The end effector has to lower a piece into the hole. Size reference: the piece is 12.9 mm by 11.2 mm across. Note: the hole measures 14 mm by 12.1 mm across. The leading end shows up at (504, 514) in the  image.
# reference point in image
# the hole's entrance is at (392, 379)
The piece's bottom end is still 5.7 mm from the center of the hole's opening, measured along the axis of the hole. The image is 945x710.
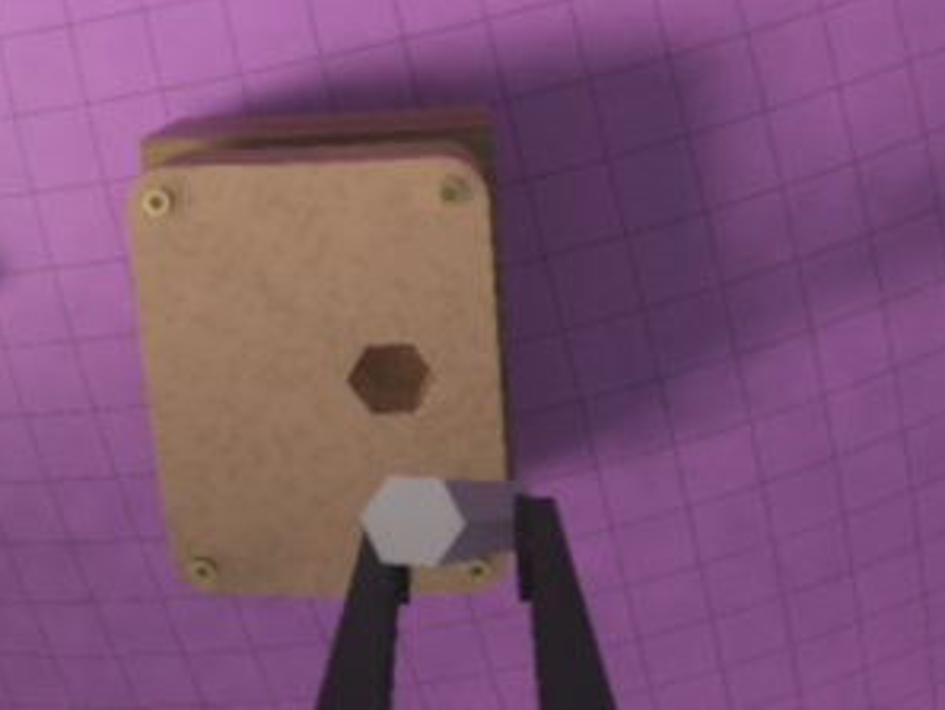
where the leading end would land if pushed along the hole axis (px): (503, 498)
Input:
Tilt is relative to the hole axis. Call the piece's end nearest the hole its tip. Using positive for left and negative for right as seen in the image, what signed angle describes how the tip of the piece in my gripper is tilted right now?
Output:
-17°
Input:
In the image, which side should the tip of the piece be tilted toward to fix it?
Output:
Left
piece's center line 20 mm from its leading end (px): (468, 517)
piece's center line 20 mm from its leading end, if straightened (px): (511, 579)
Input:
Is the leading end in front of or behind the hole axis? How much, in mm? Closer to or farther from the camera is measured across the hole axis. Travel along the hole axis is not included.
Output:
22.2 mm behind
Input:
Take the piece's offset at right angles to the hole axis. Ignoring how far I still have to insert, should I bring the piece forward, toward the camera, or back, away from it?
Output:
I should bring it forward.
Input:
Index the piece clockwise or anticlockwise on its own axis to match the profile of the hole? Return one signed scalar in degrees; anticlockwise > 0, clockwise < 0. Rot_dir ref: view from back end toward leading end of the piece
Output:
3
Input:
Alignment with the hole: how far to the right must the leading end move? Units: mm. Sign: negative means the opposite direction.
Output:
-17.2
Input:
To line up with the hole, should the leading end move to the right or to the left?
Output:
left
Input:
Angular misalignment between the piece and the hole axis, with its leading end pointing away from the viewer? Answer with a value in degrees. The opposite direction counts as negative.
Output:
29
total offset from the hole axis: 28.0 mm
